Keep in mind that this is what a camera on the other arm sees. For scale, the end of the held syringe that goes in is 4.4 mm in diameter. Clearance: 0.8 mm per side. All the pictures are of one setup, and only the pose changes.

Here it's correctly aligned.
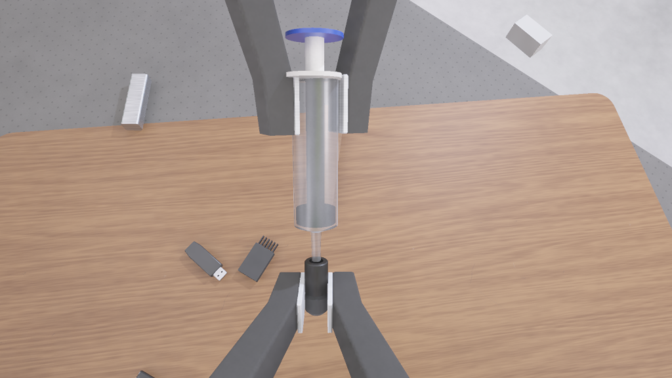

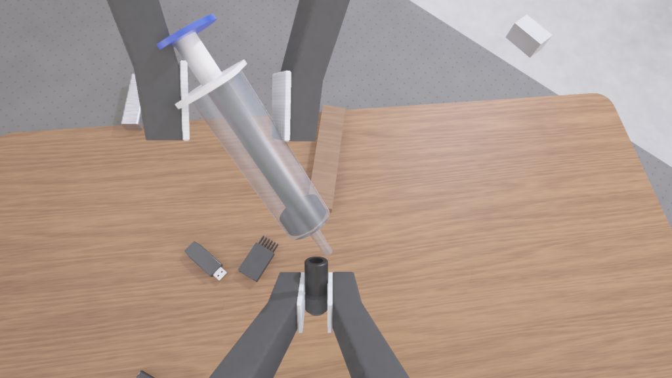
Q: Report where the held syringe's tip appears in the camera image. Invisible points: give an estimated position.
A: (328, 252)
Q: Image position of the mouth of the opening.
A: (316, 260)
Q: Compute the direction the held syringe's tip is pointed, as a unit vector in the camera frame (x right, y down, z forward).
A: [0.46, 0.78, 0.42]
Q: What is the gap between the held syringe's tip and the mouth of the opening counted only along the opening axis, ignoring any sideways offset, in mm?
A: 8 mm

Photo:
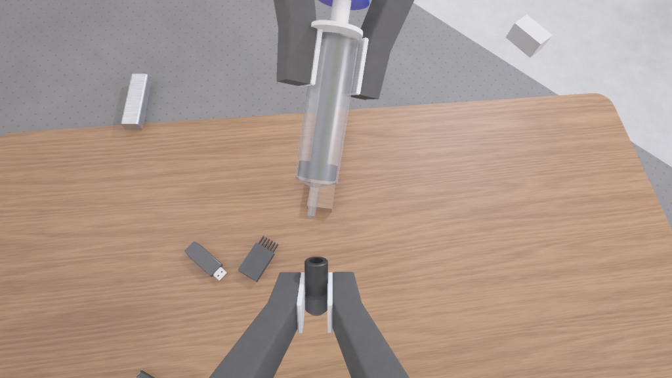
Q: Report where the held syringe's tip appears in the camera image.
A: (310, 216)
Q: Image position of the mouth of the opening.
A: (316, 260)
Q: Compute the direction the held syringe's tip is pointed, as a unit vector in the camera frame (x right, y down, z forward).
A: [-0.15, 0.98, 0.14]
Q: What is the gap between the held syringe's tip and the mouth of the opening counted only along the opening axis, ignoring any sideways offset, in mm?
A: 18 mm

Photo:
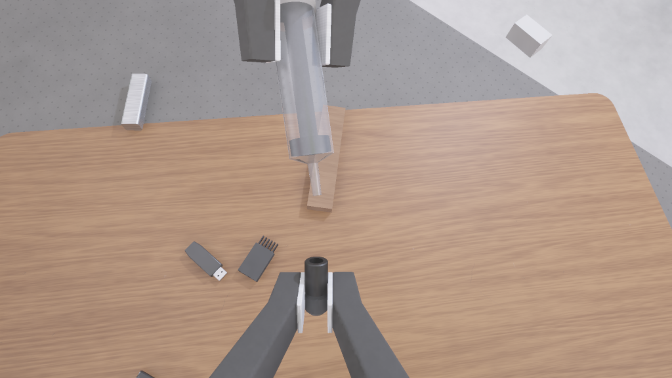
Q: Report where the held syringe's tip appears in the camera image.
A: (317, 195)
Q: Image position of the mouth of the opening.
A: (316, 260)
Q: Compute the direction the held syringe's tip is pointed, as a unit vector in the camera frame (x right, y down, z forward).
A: [0.14, 0.99, 0.02]
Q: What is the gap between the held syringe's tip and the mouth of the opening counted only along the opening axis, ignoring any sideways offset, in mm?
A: 29 mm

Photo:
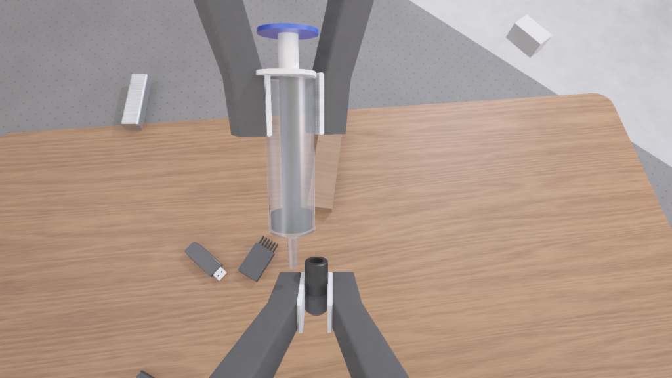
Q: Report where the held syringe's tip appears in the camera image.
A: (293, 267)
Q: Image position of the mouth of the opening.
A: (316, 260)
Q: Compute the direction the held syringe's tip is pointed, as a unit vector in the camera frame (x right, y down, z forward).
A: [0.00, 0.98, 0.21]
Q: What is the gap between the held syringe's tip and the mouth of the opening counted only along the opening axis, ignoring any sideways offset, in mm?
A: 0 mm
